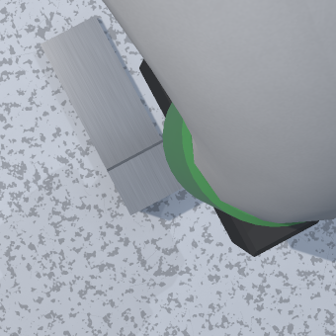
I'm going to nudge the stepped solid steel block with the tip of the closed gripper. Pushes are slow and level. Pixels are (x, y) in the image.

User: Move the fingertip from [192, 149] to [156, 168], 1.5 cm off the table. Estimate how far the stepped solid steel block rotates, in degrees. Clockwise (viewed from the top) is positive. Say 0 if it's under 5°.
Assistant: 10
